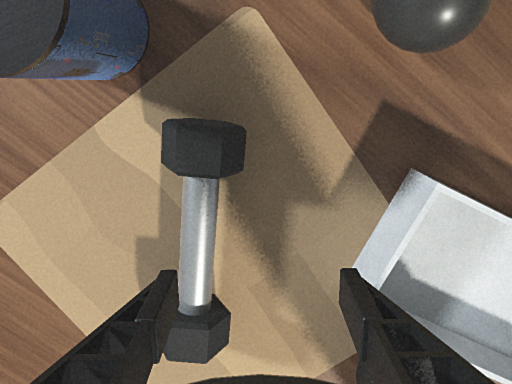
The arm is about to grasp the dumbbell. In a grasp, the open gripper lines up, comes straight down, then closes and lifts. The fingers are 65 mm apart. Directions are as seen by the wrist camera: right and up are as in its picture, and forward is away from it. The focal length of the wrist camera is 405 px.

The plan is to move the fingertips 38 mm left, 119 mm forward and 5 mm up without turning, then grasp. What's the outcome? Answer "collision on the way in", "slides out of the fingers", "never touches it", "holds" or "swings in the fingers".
holds
